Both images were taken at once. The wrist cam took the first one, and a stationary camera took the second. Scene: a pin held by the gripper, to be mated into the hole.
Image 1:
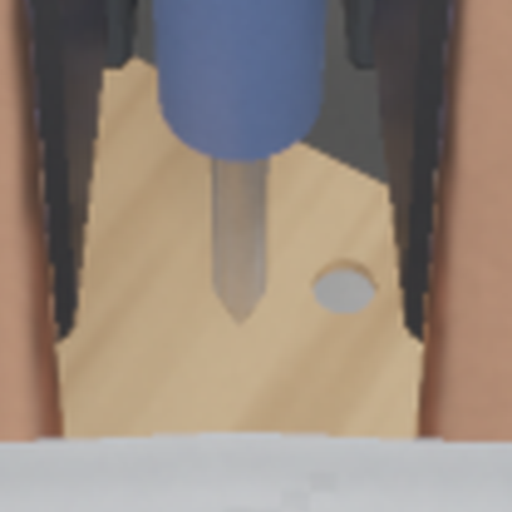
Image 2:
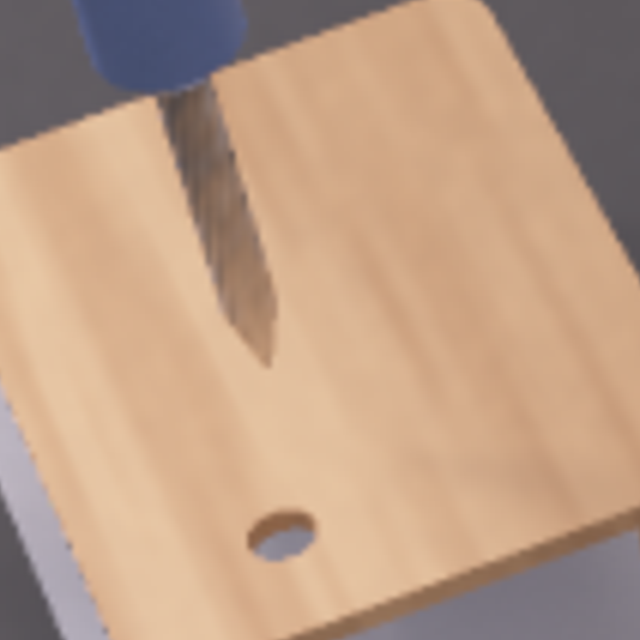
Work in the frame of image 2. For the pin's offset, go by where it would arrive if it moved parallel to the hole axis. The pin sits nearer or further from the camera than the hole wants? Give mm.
Further, 11 mm.
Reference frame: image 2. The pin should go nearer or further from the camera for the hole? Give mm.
Nearer, 11 mm.
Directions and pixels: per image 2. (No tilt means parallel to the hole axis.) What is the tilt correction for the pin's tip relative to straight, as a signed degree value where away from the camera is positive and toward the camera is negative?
-2.2°
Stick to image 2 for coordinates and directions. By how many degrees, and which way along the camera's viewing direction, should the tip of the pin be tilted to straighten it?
2.2° toward the camera
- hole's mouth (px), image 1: (344, 286)
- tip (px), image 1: (239, 323)
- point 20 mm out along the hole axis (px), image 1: (348, 166)
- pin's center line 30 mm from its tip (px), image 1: (239, 116)
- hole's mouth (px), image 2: (282, 535)
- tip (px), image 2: (268, 365)
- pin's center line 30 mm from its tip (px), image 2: (177, 68)
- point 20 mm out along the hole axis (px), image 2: (221, 336)
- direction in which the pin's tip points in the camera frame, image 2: [0.16, 0.66, 0.73]
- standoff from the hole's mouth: 7 mm
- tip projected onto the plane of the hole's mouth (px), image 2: (288, 432)
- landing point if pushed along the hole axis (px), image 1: (242, 360)
